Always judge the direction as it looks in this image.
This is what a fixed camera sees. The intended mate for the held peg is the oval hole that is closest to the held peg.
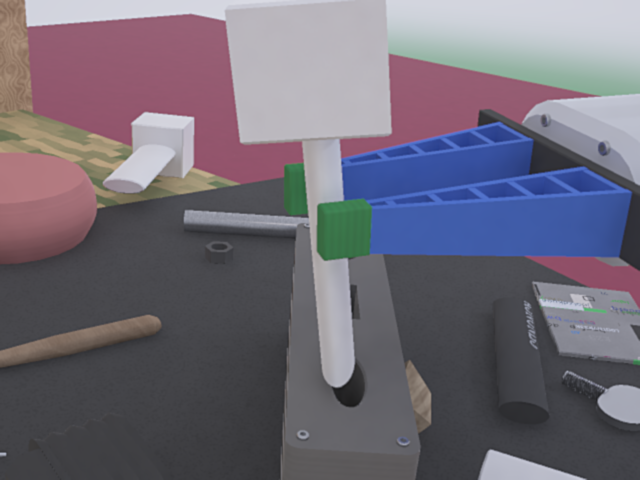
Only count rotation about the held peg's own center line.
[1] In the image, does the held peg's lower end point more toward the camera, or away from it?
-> Away
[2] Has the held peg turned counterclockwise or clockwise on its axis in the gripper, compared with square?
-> Clockwise
